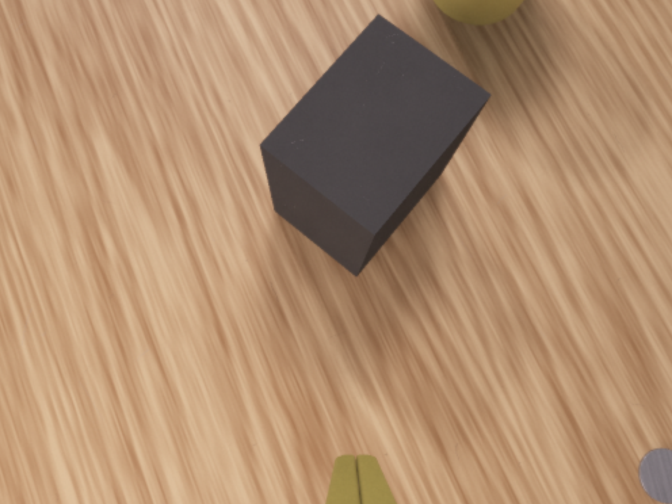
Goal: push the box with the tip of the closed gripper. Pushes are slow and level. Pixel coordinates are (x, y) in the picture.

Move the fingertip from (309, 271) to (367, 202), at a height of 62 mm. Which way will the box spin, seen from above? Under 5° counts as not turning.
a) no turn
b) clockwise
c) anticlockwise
c
